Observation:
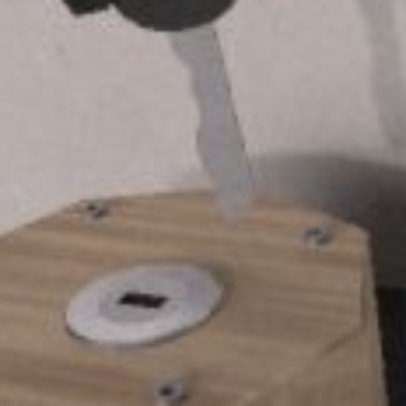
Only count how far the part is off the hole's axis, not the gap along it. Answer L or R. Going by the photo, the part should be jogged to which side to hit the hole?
L
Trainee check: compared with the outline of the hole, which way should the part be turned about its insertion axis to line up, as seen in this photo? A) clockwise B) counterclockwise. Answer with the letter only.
A
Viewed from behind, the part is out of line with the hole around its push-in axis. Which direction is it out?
Counterclockwise
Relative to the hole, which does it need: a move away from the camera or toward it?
toward
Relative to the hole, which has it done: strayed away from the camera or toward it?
away
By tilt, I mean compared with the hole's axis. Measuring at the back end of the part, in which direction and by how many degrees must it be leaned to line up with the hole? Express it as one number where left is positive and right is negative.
-5°
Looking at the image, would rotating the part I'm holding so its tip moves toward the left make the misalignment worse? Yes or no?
No
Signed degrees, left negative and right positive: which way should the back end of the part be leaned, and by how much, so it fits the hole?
+5°
